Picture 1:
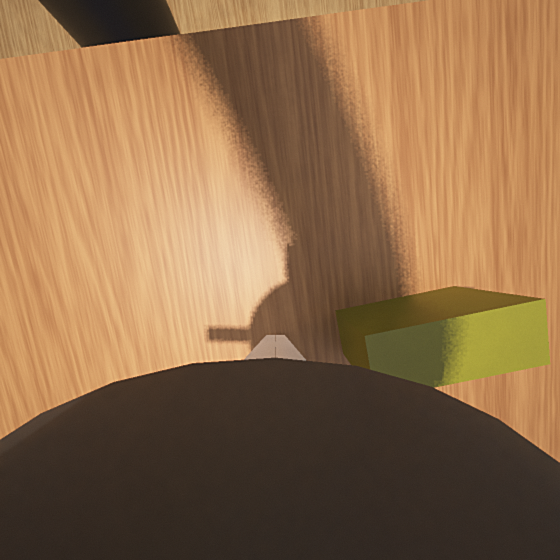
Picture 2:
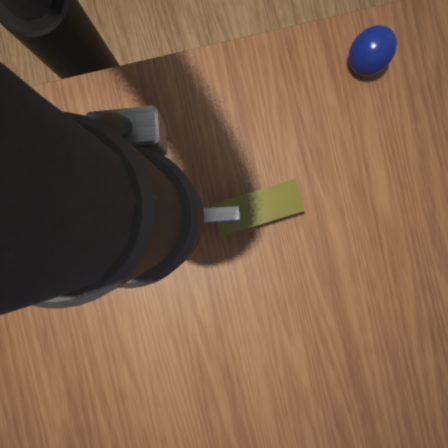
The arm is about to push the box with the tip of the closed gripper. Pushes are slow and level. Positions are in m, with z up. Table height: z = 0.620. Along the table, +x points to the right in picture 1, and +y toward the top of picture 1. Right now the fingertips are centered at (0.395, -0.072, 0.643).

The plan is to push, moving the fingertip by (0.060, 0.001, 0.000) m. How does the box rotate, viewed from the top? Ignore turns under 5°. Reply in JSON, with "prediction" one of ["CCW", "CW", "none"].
{"prediction": "none"}
